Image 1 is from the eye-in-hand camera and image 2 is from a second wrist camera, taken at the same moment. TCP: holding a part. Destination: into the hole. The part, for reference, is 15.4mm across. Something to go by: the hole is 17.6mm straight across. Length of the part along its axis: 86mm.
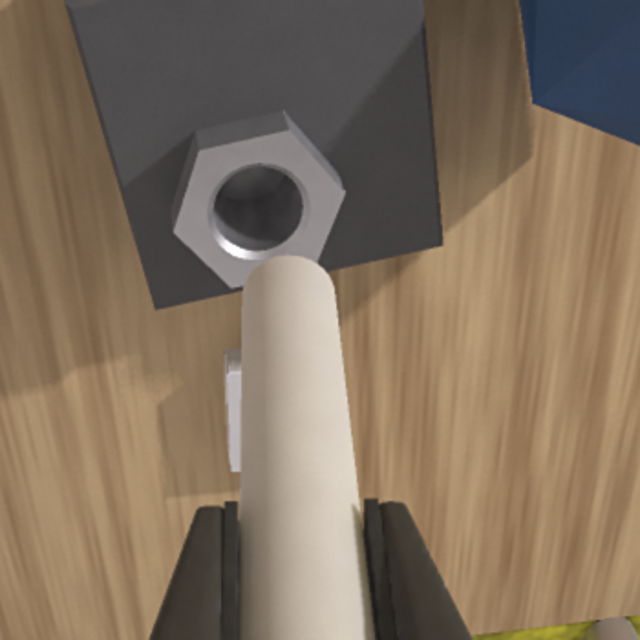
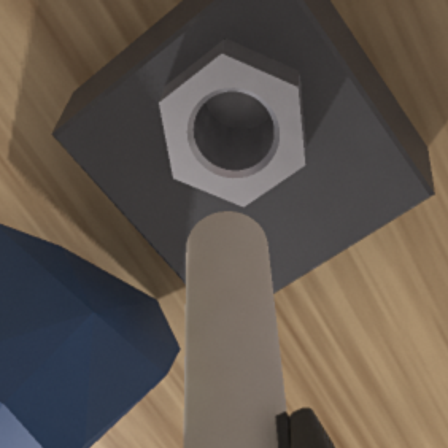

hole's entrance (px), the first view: [259, 212]
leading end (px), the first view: [288, 298]
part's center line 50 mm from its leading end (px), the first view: [298, 486]
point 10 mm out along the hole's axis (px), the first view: [265, 237]
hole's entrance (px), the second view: [233, 134]
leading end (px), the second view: [227, 249]
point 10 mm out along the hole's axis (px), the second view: [229, 154]
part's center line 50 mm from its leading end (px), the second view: [235, 411]
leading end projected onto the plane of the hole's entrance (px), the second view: [242, 155]
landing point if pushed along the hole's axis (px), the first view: [260, 187]

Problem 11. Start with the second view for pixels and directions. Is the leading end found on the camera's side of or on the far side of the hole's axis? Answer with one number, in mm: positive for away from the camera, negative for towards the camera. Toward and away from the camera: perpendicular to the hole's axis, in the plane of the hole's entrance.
4

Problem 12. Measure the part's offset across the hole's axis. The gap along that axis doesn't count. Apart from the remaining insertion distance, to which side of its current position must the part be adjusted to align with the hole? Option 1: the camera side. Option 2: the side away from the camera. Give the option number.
1

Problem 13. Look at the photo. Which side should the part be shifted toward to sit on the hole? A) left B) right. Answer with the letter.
A

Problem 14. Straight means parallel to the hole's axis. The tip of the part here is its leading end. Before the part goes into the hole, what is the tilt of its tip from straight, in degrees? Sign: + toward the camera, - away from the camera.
-2°

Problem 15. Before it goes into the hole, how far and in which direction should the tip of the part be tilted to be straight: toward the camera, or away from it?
2° toward the camera

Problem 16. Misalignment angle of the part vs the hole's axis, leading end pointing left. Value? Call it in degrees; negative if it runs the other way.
6

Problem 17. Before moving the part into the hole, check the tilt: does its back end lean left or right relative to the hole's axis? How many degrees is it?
right, 6 deg
